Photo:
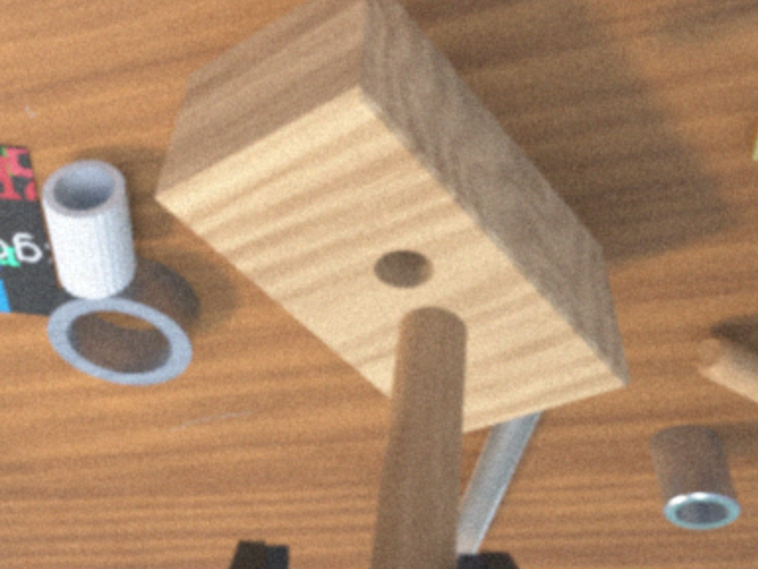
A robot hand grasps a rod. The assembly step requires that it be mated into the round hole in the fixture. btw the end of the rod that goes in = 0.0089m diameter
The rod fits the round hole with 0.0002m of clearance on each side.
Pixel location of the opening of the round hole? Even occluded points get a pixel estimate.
(403, 269)

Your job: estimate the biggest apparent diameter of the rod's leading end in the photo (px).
48 px

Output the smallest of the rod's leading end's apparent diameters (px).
30 px

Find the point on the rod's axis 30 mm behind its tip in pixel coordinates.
(415, 537)

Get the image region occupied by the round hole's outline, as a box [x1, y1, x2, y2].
[373, 250, 434, 288]

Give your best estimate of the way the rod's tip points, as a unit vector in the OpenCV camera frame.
[0.22, -0.62, 0.76]

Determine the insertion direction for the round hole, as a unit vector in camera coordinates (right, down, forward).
[0.12, -0.66, 0.74]

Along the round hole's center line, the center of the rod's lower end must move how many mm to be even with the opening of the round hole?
16.2 mm

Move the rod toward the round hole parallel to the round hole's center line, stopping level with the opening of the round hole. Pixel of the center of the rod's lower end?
(431, 231)

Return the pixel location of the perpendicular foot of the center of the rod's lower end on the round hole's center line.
(404, 359)

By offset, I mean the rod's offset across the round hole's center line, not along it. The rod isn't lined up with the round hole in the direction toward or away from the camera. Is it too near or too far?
Too near

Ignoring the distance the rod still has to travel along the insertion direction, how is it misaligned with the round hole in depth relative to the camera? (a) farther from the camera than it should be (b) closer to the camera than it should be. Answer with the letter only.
b

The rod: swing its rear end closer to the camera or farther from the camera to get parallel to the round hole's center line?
Farther

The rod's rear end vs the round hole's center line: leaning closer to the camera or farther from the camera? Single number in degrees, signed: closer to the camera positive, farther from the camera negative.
+3

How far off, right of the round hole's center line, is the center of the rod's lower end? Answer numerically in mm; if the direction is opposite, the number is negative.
+4.1

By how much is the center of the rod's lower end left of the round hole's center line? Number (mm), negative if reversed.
-4.1

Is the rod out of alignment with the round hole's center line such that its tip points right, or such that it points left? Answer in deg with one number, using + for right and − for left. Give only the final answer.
+5
